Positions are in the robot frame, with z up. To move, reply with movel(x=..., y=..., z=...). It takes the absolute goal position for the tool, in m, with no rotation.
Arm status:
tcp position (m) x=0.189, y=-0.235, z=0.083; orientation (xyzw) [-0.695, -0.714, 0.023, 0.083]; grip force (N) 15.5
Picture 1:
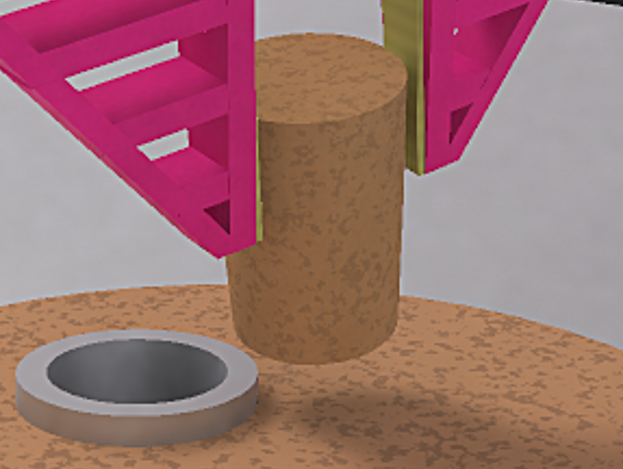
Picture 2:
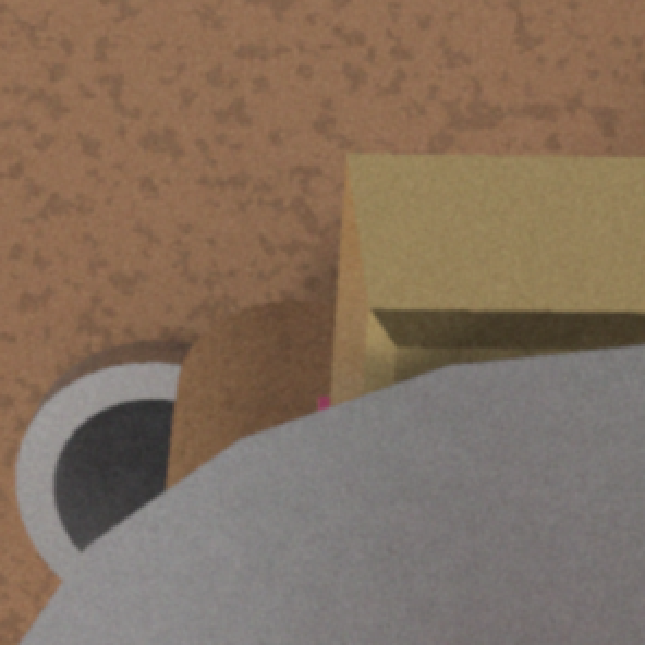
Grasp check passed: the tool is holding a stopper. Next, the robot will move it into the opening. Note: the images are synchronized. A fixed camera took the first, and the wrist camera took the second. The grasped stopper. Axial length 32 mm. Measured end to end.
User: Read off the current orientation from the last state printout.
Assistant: [-0.695, -0.714, 0.023, 0.083]
